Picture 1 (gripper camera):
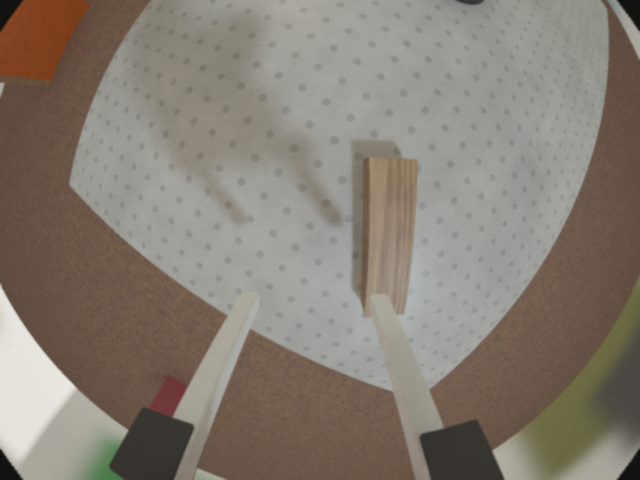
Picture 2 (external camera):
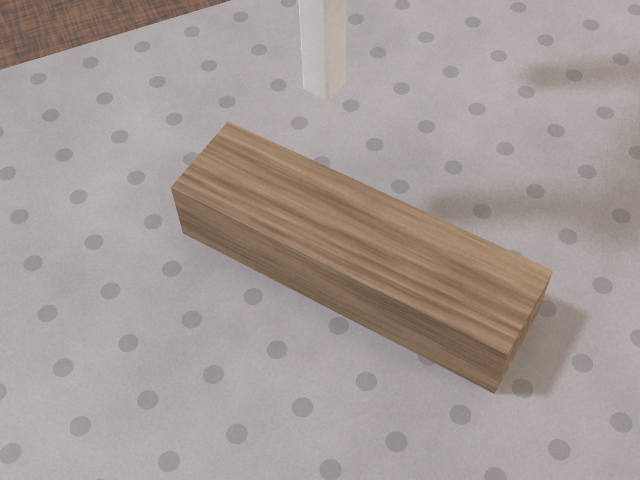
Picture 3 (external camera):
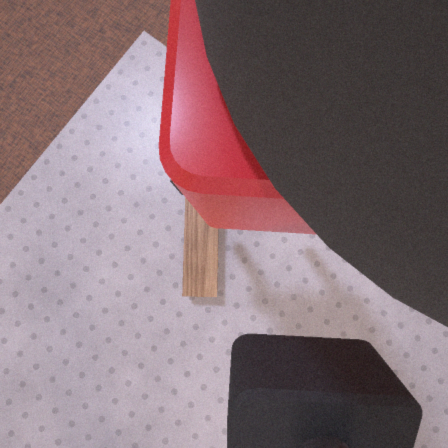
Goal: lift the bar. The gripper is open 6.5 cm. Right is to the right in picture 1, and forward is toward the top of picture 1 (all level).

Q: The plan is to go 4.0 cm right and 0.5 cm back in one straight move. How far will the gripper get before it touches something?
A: All the way
